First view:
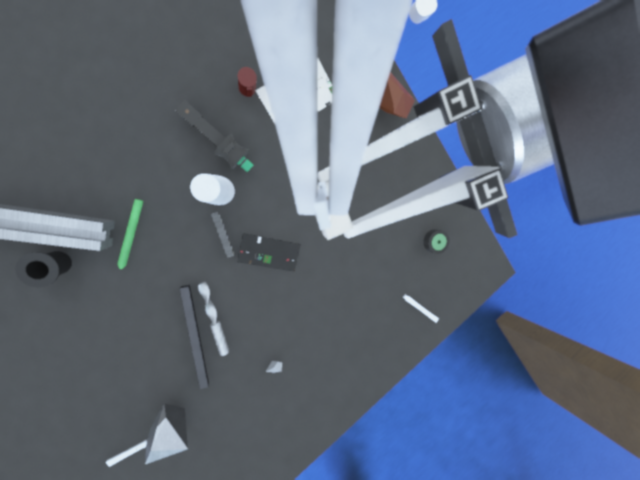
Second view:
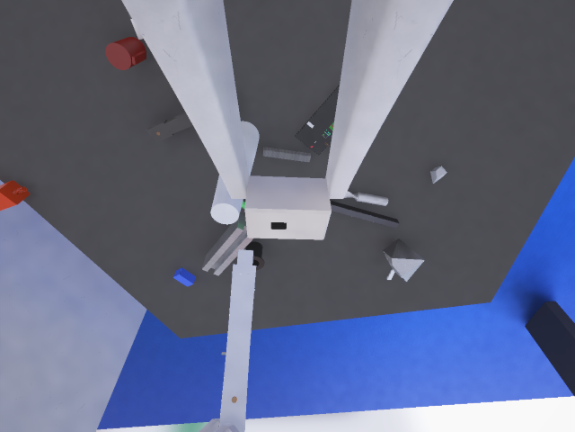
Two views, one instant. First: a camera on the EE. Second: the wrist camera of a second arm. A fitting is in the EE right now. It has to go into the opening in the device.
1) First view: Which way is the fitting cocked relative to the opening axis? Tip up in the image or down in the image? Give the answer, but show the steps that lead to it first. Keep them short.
Tip at [323, 188]
50 mm back along its center line: [322, 203]
If it were straight, that would be at [344, 192]
The difference has a component of 10.8 px down in the image
At about 2.93 px/mm, that's 10.8 / 2.93 = 3.7 mm
Its rear end leans asin(3.7 / 50) = 4° that way, so its tip points up in the image
Answer: up

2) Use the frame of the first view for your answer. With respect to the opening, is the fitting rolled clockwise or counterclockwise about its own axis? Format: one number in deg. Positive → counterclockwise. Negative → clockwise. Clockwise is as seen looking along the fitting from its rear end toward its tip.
-9

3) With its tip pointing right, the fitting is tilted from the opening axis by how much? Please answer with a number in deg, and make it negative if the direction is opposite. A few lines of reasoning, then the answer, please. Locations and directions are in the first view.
Tip at [323, 188]
50 mm back along its center line: [322, 203]
If it were straight, that would be at [344, 192]
The difference has a component of 21.4 px left
At about 2.86 px/mm, that's 21.4 / 2.86 = 7.5 mm
Its rear end leans asin(7.5 / 50) = 9° that way, so its tip points right
Answer: 9

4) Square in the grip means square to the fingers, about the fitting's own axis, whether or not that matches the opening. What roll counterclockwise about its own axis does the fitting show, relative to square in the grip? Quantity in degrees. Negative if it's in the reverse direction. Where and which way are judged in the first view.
14

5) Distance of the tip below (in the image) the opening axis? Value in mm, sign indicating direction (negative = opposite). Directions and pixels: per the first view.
-9.6

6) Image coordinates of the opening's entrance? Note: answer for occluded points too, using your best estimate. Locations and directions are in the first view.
[330, 205]

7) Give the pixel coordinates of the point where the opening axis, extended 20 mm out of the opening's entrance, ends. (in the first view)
[337, 208]

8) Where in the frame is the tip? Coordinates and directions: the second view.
[245, 251]

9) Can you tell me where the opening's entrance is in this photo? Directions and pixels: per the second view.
[278, 225]

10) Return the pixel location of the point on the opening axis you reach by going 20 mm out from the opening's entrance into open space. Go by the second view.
[277, 276]

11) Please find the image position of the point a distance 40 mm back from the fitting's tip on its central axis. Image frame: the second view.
[234, 396]

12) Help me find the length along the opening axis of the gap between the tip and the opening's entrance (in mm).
10.3 mm

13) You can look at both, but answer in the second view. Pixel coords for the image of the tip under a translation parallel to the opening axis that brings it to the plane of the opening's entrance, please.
[248, 227]

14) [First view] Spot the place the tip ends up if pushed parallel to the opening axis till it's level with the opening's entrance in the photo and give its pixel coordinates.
[320, 187]

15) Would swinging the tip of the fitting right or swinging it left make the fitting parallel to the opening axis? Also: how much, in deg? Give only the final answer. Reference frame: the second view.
right, 1°

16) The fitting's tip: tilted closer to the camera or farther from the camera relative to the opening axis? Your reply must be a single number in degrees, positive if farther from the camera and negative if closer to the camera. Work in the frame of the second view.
-10

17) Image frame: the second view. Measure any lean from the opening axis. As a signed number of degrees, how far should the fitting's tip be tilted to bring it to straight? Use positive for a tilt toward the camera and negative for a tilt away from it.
-10°
